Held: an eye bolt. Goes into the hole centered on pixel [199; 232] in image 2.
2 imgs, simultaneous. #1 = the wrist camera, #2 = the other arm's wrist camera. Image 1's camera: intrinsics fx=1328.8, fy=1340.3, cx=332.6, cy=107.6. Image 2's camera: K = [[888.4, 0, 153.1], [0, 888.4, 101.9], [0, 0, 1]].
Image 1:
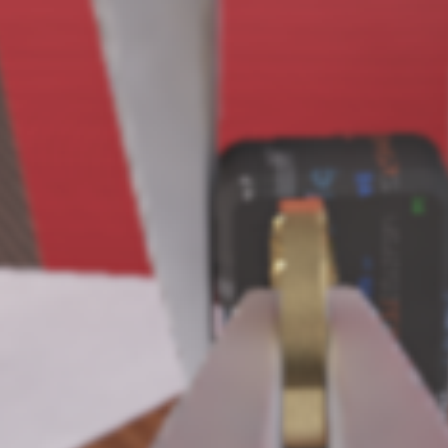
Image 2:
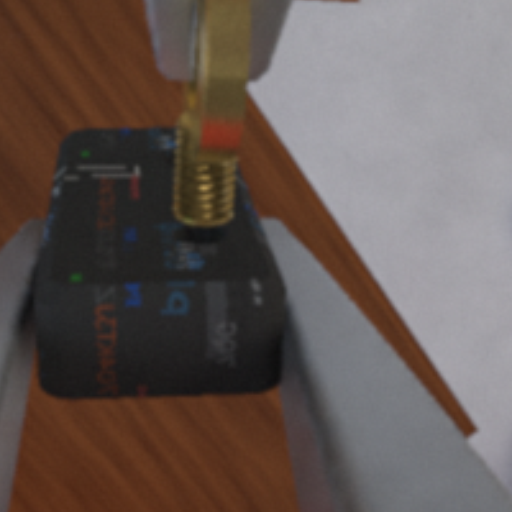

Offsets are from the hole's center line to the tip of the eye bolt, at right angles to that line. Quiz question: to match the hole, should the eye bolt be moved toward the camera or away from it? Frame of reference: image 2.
Away from it
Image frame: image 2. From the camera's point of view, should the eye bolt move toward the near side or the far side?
Toward the far side.
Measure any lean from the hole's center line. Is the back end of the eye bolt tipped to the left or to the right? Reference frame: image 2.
right
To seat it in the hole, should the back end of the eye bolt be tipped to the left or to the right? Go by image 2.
left
